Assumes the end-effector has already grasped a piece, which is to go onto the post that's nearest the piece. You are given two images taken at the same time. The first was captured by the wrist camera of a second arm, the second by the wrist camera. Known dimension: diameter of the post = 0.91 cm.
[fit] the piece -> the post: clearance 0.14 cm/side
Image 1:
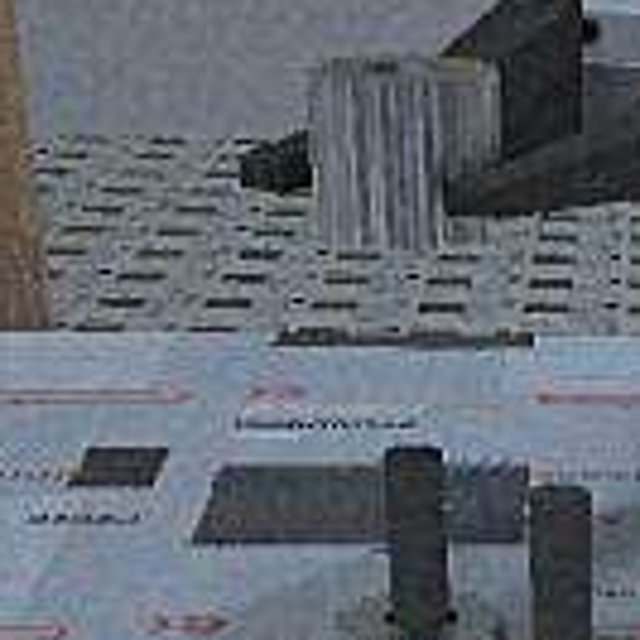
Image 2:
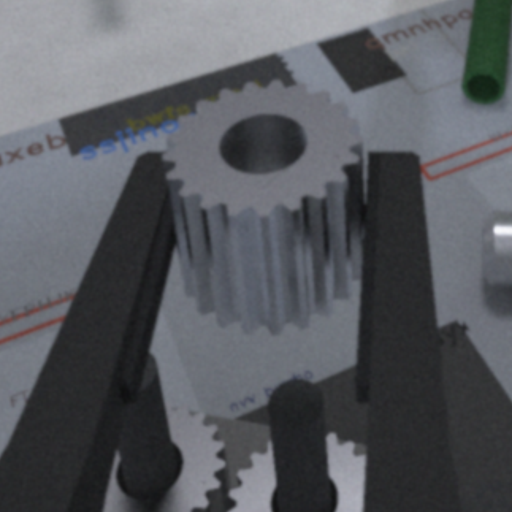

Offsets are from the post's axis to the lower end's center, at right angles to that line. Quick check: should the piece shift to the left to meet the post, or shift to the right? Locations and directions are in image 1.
It should shift to the left.
